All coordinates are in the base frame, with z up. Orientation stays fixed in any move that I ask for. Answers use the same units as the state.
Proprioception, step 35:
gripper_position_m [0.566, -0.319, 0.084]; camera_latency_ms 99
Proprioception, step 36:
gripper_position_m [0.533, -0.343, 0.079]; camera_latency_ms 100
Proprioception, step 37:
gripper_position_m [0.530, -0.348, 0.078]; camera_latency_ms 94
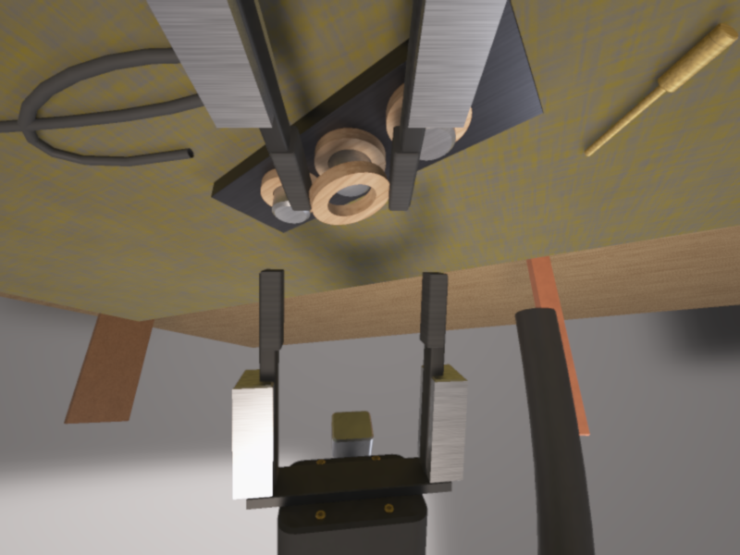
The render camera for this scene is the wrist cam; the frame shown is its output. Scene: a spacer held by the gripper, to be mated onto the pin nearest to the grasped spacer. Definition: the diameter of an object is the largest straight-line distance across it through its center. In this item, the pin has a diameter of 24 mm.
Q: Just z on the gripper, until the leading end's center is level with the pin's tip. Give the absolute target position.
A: [0.530, -0.348, 0.066]
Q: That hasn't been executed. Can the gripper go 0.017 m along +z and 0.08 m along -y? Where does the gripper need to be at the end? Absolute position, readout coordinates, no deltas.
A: [0.530, -0.428, 0.095]
